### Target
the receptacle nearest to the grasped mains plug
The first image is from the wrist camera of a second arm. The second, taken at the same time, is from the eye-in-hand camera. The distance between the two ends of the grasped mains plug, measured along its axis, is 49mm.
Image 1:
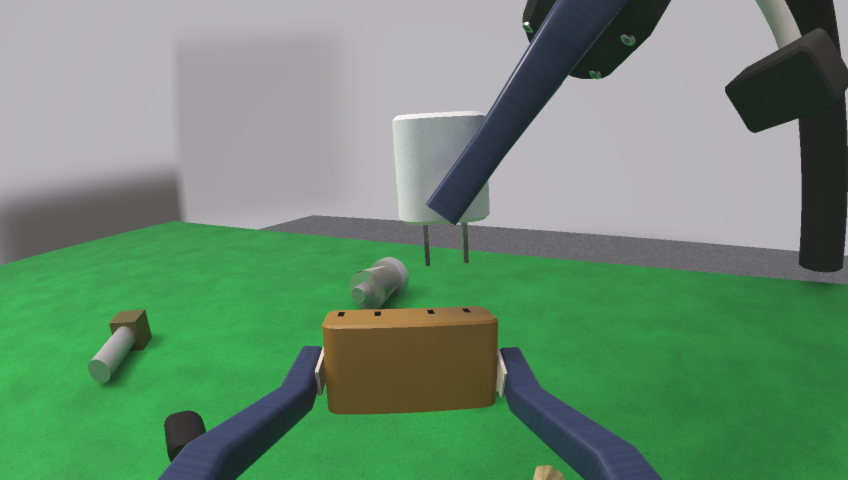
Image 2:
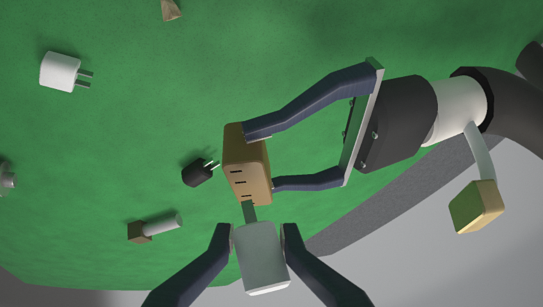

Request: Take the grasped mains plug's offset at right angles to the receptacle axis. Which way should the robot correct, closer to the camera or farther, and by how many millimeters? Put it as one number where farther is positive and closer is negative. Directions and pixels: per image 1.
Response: +4.8 mm
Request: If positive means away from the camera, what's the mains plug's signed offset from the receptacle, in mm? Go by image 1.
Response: -4.8 mm
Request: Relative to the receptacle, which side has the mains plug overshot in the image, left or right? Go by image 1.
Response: Left
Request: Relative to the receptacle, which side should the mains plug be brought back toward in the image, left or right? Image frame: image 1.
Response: Right
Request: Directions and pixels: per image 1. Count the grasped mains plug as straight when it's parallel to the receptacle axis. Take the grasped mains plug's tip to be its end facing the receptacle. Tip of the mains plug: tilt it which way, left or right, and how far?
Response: 2.5° to the left
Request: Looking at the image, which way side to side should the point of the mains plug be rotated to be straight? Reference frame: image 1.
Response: Left
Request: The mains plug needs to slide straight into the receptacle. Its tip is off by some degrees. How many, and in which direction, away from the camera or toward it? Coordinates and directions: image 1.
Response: 11.2 degrees, away from the camera.
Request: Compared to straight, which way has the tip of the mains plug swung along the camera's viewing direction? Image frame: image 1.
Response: Away from the camera
